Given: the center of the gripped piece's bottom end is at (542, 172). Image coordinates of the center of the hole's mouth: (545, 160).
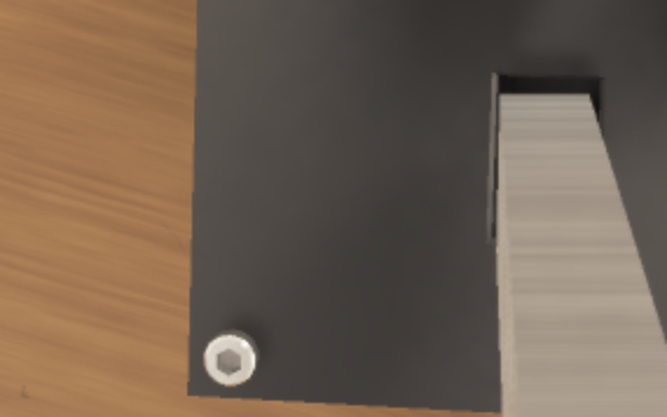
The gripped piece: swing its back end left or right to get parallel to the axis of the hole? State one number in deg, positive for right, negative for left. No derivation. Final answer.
-5
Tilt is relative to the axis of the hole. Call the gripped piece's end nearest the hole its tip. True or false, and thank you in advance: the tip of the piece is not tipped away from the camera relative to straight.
False
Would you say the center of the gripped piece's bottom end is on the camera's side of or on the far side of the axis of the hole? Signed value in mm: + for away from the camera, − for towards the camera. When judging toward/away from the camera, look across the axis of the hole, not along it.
-2
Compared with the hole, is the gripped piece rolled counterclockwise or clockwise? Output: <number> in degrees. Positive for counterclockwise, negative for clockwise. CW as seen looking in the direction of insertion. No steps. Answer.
+1
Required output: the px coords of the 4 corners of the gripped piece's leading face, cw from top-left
(499, 94), (589, 94), (586, 250), (496, 251)
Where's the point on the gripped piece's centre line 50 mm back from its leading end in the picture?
(570, 355)
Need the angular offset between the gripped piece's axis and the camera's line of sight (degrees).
17°
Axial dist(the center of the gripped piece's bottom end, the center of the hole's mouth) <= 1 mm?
no
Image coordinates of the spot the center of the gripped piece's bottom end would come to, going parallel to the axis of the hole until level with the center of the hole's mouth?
(547, 145)
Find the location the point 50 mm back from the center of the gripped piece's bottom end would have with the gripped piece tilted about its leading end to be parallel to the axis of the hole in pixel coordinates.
(503, 399)
